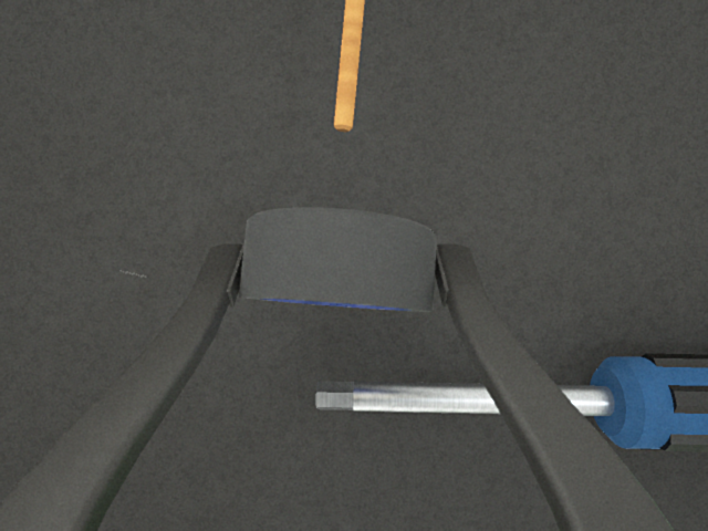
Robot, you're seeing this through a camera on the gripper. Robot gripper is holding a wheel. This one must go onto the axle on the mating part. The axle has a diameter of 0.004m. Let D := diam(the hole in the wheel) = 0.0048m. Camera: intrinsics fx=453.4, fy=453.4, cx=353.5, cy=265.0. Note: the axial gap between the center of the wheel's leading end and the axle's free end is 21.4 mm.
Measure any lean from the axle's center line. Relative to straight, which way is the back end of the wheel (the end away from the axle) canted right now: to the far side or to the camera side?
Camera side
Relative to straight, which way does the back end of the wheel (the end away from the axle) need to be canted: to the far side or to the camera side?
Far side
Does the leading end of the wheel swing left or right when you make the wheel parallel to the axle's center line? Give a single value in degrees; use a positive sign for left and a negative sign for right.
-1
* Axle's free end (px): [342, 130]
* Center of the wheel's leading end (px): [342, 229]
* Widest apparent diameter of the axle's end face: 12 px
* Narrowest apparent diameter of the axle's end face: 3 px
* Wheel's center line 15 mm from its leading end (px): [336, 296]
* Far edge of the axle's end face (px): [342, 131]
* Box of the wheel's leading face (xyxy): [247, 206, 436, 245]
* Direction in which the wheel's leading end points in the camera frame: [0.07, -0.99, 0.11]
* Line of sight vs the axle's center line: 76°
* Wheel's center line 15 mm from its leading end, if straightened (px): [335, 296]
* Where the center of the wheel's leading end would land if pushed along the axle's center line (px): [351, 132]
